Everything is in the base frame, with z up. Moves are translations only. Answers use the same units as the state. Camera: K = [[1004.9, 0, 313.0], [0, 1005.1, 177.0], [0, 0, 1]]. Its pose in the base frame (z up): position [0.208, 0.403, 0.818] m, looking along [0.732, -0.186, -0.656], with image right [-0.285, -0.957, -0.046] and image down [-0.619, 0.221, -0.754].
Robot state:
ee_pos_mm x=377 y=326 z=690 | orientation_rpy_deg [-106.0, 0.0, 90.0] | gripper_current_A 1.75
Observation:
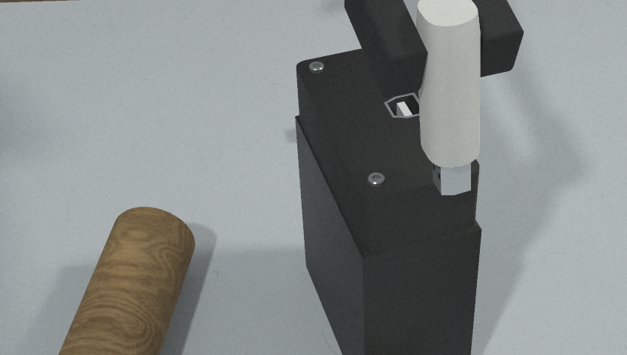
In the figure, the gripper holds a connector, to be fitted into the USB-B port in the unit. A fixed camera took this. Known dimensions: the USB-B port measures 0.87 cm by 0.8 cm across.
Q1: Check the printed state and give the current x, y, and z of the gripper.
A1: x=377 y=326 z=690
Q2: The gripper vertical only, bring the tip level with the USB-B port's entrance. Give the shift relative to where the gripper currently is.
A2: x=0 y=0 z=0
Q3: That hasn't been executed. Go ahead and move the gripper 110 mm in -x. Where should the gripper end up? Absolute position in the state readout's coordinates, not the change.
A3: x=267 y=326 z=690
